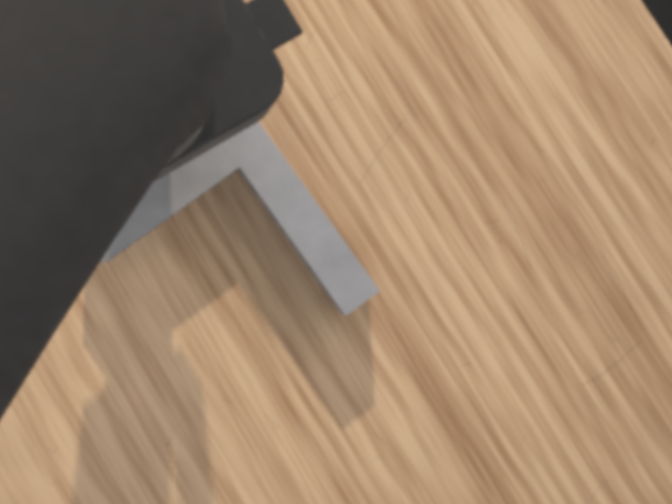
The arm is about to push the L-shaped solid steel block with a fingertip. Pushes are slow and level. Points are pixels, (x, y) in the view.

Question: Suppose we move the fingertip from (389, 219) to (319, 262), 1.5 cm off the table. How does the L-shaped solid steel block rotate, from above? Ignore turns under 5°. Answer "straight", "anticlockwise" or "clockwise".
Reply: clockwise
